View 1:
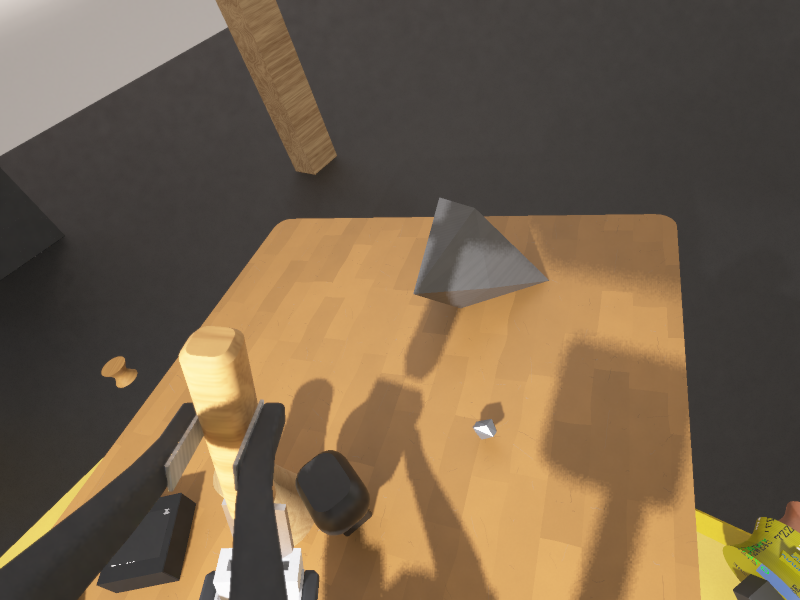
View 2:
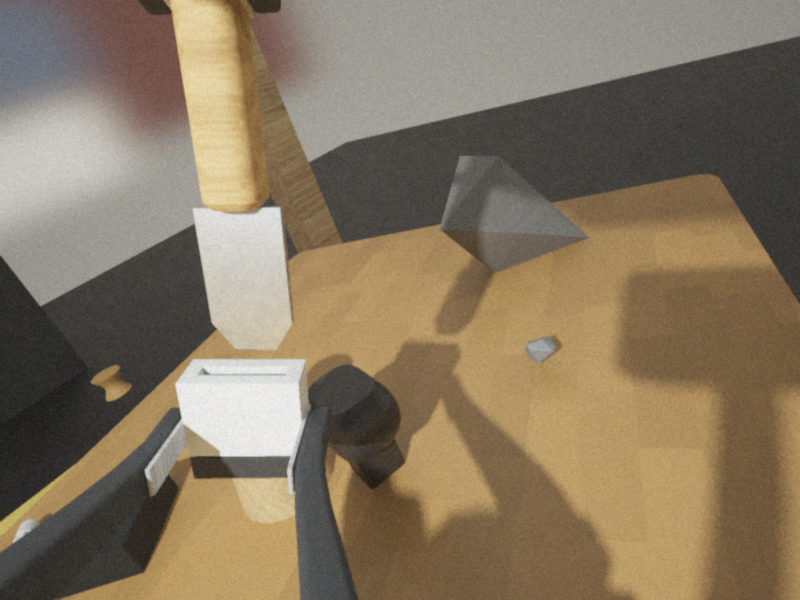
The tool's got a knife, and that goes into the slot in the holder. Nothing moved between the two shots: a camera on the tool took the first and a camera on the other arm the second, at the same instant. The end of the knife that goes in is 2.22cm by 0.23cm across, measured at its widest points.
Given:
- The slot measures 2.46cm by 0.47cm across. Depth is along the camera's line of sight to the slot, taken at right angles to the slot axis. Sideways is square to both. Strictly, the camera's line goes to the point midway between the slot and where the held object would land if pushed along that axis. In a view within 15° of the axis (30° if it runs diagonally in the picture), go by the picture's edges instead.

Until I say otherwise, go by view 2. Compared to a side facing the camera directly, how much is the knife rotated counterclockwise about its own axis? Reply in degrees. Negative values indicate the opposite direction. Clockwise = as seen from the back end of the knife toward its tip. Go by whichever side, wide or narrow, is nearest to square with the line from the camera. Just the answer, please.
-23.8
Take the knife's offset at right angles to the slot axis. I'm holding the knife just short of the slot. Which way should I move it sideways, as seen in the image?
Left.
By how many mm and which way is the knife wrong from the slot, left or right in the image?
4.2 mm right
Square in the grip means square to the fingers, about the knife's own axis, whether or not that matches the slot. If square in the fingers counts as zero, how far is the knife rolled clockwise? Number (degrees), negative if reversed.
6.5
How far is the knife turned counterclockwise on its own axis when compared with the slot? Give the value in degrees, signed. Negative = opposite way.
-6.5
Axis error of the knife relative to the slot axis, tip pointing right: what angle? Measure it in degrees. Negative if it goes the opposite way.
1.0
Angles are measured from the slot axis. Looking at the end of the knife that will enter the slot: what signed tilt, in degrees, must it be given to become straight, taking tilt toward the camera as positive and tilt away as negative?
-2.4°
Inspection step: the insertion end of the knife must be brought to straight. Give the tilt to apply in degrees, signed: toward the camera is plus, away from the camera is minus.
-2.4°
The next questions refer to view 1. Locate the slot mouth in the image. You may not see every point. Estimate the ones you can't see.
[258, 564]
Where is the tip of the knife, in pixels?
[267, 555]
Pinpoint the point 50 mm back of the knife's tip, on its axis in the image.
[249, 487]
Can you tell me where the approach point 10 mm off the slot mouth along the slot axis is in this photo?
[255, 554]
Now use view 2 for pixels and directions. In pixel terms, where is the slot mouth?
[243, 370]
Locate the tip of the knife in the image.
[256, 348]
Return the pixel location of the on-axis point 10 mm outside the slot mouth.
[239, 339]
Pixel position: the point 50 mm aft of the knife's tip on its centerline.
[231, 162]
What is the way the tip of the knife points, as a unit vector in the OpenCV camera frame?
[0.02, 0.94, 0.35]
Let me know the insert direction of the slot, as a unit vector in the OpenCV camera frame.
[-0.01, 0.92, 0.38]
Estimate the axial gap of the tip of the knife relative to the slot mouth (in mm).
7.0 mm
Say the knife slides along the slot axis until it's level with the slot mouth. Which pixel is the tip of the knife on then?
[259, 370]
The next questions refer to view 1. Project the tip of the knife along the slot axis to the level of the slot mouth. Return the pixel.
[269, 563]
